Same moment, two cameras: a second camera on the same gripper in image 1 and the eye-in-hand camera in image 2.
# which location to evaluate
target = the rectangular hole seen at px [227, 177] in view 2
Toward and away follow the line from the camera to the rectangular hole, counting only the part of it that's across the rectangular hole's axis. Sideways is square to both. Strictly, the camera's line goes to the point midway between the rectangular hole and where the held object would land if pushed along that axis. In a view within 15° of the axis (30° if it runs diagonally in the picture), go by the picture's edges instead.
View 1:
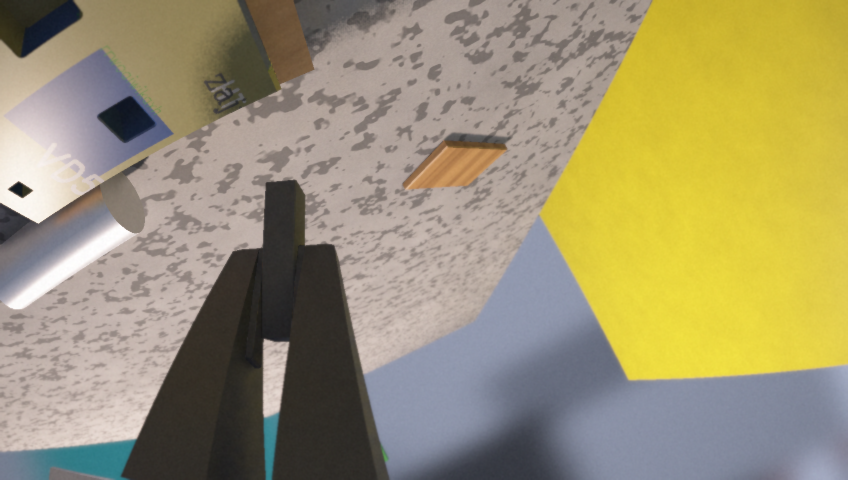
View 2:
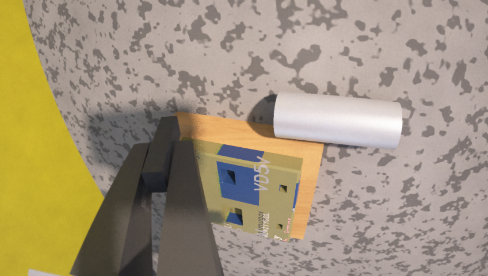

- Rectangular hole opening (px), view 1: (127, 120)
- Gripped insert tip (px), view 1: (286, 189)
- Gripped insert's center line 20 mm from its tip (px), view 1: (284, 264)
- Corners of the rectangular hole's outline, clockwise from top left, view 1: (97, 116), (130, 96), (156, 124), (124, 142)
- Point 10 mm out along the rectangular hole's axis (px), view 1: (132, 157)
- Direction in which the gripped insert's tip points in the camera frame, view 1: [-0.07, -0.95, 0.30]
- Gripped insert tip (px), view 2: (170, 125)
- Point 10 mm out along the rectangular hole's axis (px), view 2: (221, 189)
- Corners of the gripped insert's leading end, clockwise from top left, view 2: (160, 116), (177, 115), (180, 134), (165, 135)
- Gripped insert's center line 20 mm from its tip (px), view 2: (163, 151)
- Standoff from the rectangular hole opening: 10 mm
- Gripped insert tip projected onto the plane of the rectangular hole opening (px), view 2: (181, 114)
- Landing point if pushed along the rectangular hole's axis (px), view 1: (274, 158)

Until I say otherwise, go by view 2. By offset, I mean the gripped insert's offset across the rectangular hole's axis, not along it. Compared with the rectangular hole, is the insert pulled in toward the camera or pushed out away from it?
Pulled in

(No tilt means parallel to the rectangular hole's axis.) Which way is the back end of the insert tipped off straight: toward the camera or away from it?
The back end is tipped toward the camera.

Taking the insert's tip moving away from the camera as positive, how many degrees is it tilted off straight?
13°

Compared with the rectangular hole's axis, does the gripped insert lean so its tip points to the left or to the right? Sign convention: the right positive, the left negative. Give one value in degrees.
-18

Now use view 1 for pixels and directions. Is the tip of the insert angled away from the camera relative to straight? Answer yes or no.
no
